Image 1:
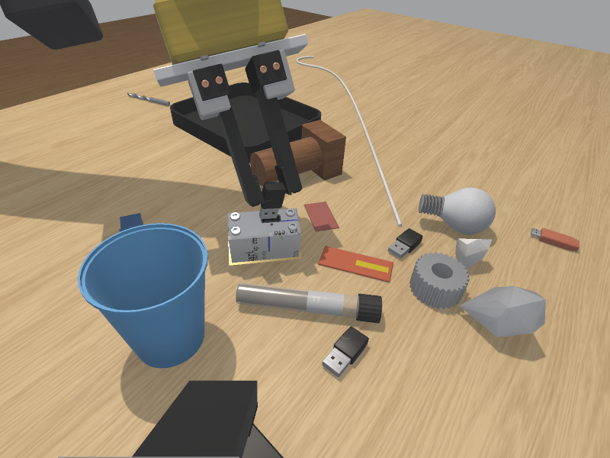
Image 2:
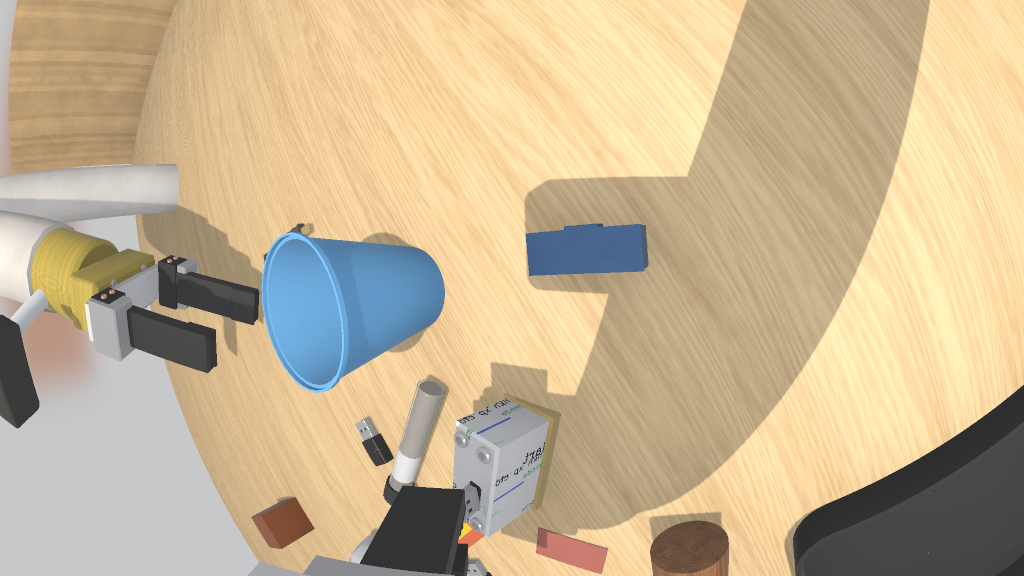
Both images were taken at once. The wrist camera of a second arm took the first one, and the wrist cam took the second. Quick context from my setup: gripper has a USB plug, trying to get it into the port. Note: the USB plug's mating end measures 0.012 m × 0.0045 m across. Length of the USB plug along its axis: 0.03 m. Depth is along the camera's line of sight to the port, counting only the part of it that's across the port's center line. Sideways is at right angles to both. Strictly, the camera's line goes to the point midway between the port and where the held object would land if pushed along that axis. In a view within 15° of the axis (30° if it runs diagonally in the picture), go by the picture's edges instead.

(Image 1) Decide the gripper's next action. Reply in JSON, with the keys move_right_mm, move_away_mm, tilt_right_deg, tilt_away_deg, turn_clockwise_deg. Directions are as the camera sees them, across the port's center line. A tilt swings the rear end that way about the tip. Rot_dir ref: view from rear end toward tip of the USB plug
{"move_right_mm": 2.1, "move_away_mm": -1.2, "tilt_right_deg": -10, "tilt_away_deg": -4, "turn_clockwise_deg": 7}

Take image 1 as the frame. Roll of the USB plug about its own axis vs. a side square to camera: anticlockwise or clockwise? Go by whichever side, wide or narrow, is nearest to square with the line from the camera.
anticlockwise
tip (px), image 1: (267, 216)
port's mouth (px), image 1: (270, 218)
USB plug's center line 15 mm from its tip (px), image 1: (271, 201)
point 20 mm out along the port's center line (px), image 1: (270, 200)
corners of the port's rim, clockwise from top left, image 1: (261, 216), (279, 215), (279, 220), (262, 222)
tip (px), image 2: (475, 495)
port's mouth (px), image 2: (474, 496)
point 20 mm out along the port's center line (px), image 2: (436, 517)
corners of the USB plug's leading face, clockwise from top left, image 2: (468, 483), (476, 488), (481, 507), (473, 503)
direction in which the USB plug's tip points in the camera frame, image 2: [0.62, -0.28, 0.73]
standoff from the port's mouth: 1.2 mm
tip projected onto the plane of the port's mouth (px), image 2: (477, 494)
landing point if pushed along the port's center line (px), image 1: (267, 217)
